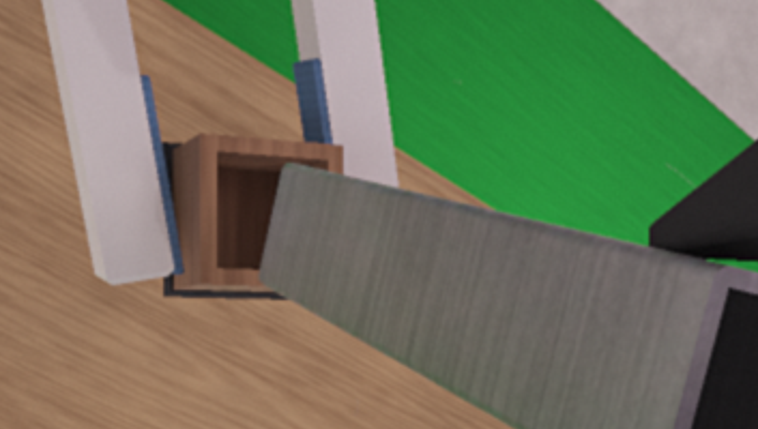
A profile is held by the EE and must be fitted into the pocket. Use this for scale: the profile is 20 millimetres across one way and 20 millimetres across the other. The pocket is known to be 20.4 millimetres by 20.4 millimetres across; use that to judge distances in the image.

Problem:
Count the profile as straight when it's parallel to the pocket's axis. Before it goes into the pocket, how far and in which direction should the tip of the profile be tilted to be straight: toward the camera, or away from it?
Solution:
4.6° toward the camera
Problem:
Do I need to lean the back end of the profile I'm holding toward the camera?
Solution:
No.
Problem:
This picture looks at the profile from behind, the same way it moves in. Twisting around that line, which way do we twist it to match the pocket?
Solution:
Counterclockwise.
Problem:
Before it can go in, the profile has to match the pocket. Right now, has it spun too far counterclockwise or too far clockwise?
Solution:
clockwise
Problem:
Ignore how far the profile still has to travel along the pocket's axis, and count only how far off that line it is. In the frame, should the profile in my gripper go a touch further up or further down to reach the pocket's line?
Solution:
up
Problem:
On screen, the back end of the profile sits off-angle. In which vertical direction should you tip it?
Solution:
Up
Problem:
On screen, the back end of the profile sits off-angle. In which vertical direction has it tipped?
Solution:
Down
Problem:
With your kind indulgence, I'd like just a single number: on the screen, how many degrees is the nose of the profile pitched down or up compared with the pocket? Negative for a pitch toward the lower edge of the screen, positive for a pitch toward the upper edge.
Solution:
+10.1°
